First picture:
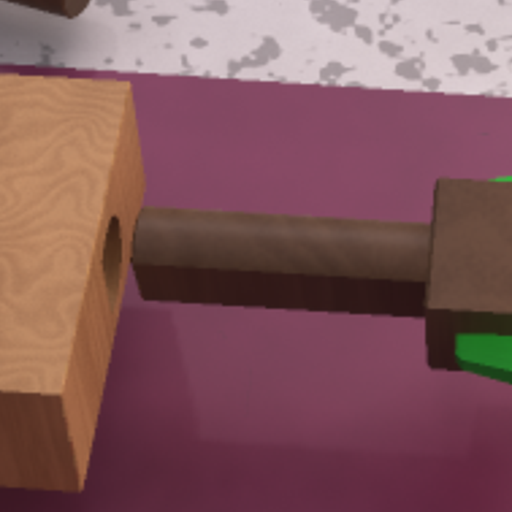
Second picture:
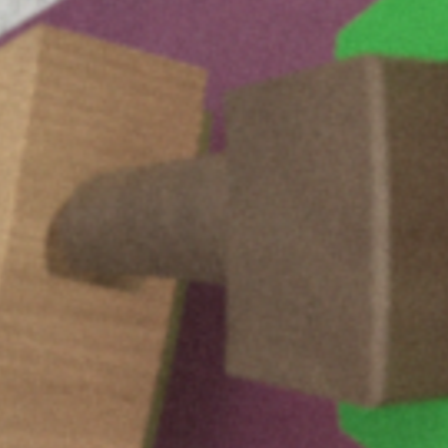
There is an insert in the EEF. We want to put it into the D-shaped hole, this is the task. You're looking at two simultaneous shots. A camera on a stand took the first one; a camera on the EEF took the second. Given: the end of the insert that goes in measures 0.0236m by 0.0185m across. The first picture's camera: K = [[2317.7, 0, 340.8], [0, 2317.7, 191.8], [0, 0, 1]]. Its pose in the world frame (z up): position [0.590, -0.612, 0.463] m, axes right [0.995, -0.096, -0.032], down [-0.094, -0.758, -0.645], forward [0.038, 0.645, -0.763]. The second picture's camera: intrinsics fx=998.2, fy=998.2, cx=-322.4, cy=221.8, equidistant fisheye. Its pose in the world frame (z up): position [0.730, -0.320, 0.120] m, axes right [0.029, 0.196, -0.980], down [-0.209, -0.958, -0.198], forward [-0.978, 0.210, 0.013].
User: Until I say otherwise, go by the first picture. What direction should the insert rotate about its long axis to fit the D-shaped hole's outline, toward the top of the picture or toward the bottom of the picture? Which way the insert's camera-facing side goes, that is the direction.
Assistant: Up
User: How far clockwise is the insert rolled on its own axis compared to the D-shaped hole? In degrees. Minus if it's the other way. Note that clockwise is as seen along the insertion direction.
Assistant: -12
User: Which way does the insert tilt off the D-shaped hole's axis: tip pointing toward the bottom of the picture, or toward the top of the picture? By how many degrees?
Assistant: 0°
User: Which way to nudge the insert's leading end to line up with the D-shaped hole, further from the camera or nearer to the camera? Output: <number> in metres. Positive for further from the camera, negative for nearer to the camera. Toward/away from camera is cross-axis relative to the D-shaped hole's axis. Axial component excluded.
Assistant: -0.002
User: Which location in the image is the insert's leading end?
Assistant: (139, 256)
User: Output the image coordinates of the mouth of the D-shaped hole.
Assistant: (111, 266)
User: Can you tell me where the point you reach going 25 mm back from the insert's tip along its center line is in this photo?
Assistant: (245, 262)
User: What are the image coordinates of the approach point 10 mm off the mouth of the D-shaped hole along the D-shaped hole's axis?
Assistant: (153, 268)
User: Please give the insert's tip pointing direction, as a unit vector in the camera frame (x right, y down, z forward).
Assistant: [-0.99, -0.06, 0.09]
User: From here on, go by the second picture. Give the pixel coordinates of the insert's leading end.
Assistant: (116, 233)
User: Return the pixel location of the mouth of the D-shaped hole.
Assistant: (100, 250)
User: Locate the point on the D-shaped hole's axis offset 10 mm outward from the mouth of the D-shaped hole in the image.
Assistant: (122, 251)
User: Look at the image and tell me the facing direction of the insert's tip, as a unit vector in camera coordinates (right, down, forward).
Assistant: [0.01, 0.01, 1.00]
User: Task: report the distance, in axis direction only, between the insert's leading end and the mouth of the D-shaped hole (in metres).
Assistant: 0.006 m
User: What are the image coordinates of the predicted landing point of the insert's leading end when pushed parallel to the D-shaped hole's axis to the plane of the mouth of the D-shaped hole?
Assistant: (103, 233)
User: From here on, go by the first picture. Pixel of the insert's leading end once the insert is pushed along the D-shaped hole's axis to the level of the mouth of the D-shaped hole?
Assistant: (113, 254)
